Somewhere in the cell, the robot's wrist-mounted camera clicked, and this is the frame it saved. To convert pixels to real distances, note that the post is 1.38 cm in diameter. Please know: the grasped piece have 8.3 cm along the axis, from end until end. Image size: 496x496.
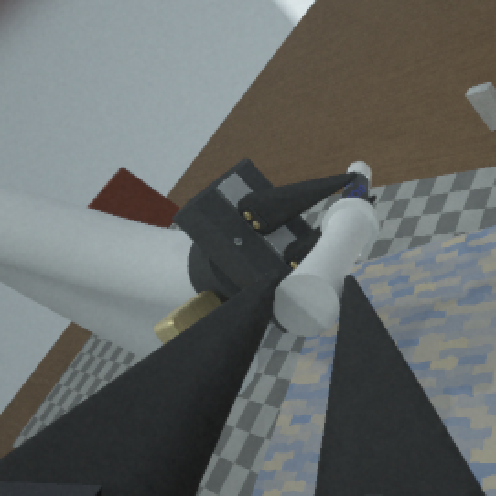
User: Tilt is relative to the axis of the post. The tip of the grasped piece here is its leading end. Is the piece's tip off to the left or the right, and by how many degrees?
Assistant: The right, 7°

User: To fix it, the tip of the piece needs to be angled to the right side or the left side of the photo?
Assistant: It needs to be angled to the left side.
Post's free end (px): [355, 198]
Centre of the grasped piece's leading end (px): [352, 224]
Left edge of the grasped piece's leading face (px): [325, 223]
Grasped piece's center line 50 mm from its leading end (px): [329, 263]
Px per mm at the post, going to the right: 2.0
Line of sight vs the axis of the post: 12°
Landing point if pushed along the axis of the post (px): [355, 201]
